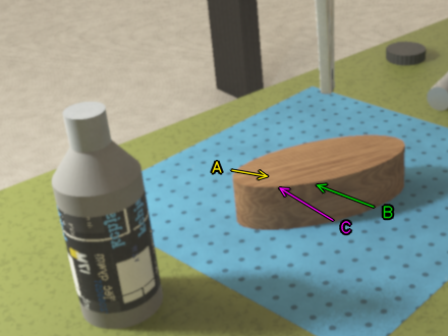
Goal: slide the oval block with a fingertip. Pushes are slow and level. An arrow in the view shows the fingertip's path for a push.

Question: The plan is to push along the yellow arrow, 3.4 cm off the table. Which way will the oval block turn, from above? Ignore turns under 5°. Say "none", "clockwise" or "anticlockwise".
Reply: anticlockwise
